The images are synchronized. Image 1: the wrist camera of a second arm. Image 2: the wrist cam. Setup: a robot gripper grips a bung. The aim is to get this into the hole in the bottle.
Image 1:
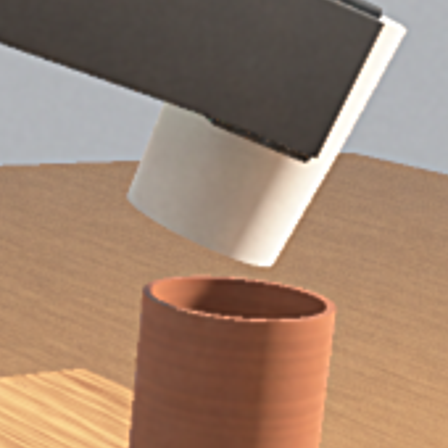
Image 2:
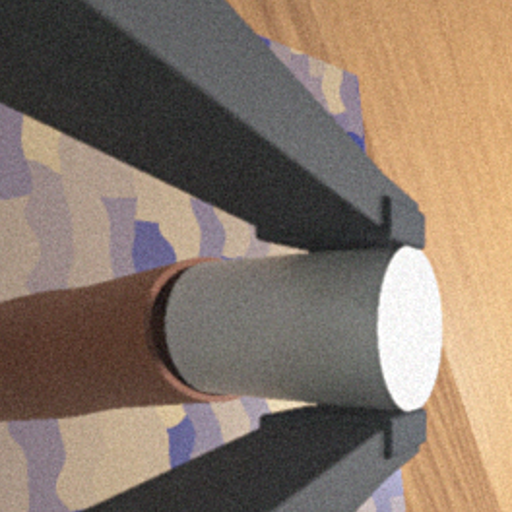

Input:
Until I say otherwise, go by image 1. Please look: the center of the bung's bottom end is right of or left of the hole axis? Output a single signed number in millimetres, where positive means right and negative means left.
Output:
-7.5
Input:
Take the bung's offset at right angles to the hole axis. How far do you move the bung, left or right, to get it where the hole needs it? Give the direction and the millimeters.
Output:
7.5 mm right
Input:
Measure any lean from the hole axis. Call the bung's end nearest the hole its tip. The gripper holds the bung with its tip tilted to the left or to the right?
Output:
The tip is tilted to the left.
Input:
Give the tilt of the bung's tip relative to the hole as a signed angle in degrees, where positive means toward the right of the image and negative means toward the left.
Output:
-20°
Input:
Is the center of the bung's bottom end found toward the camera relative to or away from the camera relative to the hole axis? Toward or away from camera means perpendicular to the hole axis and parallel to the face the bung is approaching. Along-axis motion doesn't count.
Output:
Toward
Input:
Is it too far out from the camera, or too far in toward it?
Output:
Too far in toward the camera, 3.3 mm.
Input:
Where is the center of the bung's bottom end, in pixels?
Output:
(199, 229)
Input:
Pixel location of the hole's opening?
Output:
(238, 297)
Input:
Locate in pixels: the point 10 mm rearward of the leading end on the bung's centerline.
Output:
(226, 173)
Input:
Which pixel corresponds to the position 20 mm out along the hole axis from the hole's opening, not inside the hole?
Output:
(251, 177)
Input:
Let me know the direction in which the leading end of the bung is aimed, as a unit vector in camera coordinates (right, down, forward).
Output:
[-0.40, 0.87, 0.28]
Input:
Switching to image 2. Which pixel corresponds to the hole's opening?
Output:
(218, 329)
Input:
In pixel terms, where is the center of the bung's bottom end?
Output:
(215, 327)
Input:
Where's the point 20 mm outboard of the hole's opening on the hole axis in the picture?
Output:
(277, 320)
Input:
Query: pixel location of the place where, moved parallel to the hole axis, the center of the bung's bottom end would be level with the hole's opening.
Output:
(182, 333)
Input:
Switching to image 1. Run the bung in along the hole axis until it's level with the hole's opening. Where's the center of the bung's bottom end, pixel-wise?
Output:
(192, 297)
